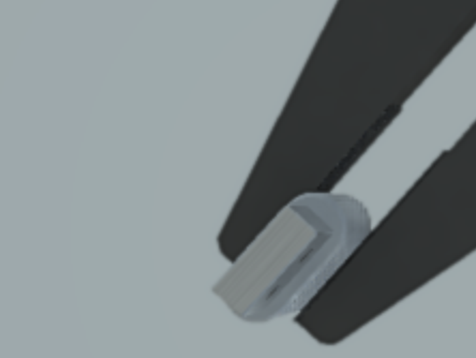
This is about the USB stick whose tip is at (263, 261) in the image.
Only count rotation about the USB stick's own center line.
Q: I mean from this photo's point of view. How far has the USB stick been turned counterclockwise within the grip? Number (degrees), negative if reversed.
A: -1
